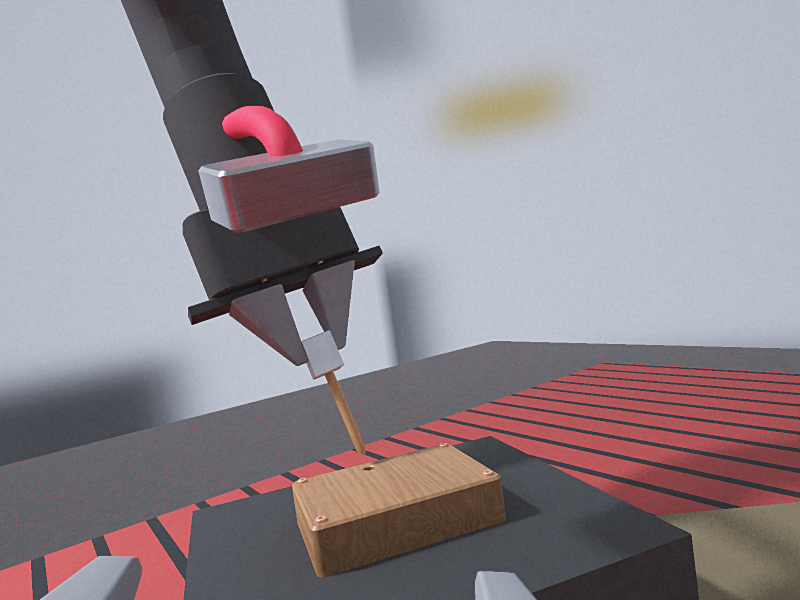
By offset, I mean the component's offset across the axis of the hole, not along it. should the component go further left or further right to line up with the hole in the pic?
further right
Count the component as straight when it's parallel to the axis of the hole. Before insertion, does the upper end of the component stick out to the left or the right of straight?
left
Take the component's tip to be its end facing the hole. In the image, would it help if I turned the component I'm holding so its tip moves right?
No
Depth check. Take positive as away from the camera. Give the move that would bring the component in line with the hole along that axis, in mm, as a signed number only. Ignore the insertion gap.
-5.3
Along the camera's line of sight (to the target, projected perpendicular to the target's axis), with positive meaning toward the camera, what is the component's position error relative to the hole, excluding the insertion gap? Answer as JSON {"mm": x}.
{"mm": -5.3}
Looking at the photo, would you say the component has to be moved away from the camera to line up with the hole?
No
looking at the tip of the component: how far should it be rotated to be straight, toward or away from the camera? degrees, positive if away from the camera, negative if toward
+12°
